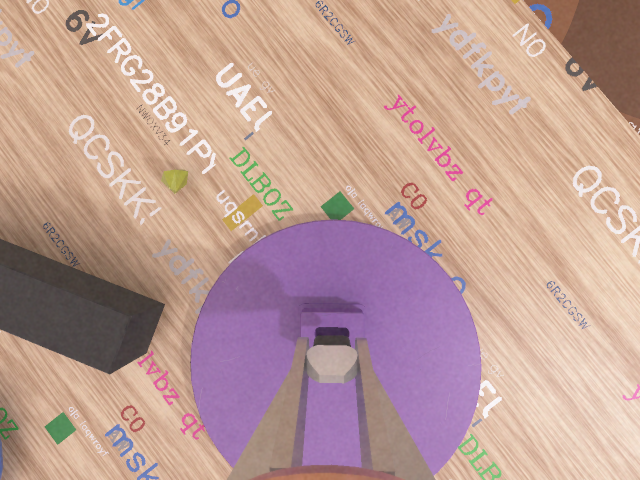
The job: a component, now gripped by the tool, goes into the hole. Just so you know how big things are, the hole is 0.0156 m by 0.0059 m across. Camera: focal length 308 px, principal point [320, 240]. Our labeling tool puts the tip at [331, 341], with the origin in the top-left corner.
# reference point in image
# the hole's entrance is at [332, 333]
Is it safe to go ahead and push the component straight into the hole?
Yes. It's lined up and straight, so guide it straight in.
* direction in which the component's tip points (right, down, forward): [0.04, 0.02, 1.00]
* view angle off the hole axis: 16°
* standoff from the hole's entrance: 11.0 mm
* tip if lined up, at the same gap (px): [331, 341]
